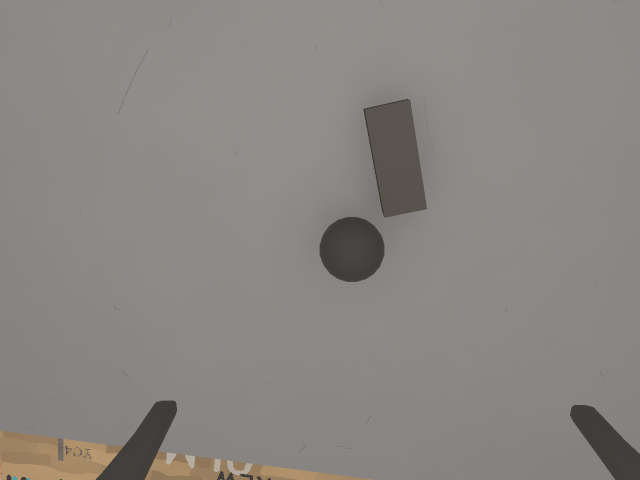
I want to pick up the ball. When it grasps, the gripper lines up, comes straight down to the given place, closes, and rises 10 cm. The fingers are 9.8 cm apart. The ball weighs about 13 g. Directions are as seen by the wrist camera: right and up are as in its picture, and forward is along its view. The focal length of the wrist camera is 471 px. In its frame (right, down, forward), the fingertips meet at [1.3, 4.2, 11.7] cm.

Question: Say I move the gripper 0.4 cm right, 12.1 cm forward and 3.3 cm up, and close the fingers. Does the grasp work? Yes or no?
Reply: No
